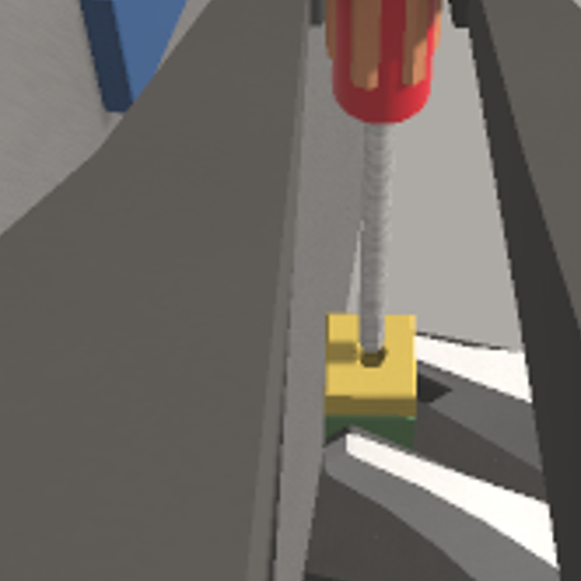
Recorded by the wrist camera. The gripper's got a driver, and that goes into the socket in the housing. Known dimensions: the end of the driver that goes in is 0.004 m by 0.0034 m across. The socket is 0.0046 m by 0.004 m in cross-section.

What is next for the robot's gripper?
It's lined up and straight, so slide it straight in.
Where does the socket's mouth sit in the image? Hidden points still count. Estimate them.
(370, 352)
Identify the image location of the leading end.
(371, 342)
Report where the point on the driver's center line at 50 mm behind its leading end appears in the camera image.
(379, 129)
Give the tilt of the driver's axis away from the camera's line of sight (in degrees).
30 deg
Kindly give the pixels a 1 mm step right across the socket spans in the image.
6.6
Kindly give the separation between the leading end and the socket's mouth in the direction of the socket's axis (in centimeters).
0.3 cm
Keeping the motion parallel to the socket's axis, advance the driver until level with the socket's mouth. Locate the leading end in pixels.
(370, 352)
